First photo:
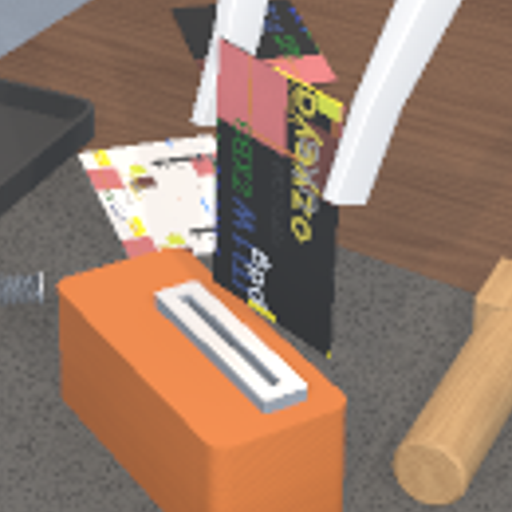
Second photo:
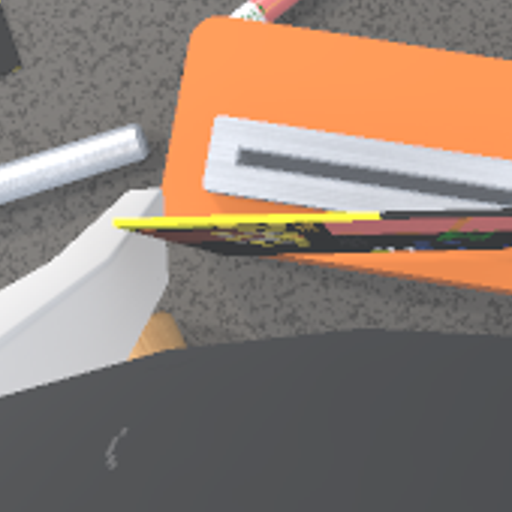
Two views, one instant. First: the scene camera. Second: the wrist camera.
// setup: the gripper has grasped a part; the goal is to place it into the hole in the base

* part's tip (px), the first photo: (270, 318)
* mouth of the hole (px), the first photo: (229, 338)
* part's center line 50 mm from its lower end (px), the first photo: (275, 177)
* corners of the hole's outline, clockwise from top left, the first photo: (180, 296), (188, 294), (281, 381), (272, 384)
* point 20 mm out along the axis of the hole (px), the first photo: (229, 281)
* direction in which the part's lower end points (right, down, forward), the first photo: [-0.06, 0.89, 0.45]
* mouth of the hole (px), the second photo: (379, 178)
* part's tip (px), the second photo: (367, 250)
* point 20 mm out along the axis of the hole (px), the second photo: (382, 165)
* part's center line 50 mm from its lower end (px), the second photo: (363, 235)
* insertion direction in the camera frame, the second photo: [-0.04, 0.17, 0.98]
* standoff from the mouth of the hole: 2.1 mm
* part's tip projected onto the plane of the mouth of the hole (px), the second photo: (367, 251)
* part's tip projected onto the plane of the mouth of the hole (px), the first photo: (270, 324)

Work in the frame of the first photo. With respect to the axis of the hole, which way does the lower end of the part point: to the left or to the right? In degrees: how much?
left, 1 degree

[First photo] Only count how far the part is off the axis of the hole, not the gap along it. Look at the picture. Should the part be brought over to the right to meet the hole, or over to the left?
left

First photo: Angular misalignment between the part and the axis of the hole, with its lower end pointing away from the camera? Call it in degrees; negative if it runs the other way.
1

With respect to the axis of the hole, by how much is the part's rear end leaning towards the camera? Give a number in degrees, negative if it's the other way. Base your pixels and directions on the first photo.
1

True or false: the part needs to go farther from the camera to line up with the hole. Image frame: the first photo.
False

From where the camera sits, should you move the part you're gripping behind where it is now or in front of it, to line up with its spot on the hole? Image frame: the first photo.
In front

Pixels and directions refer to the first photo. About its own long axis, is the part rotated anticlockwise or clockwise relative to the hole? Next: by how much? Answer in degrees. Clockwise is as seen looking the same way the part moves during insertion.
anticlockwise, 10 degrees
